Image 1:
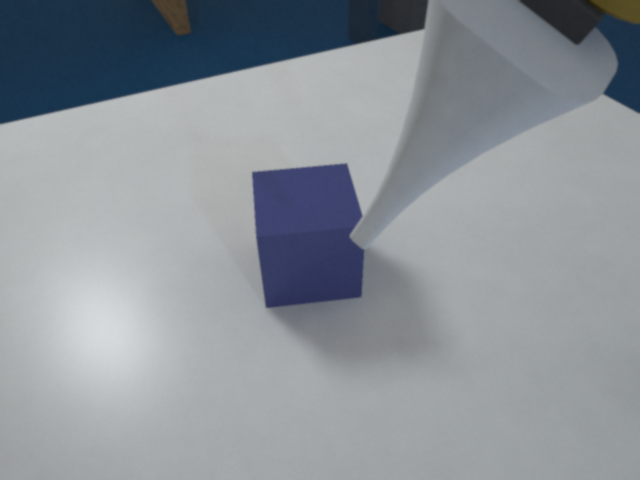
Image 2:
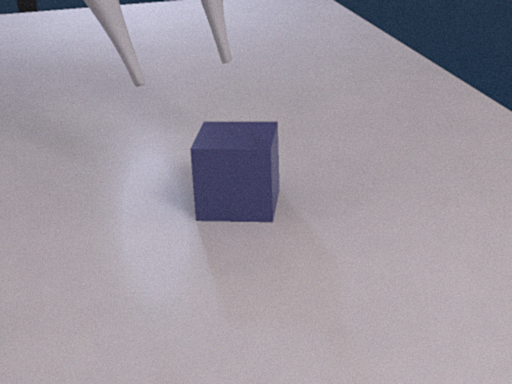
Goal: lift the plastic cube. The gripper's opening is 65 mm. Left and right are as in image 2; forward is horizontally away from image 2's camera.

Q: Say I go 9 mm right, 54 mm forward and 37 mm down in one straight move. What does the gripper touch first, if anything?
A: Nothing
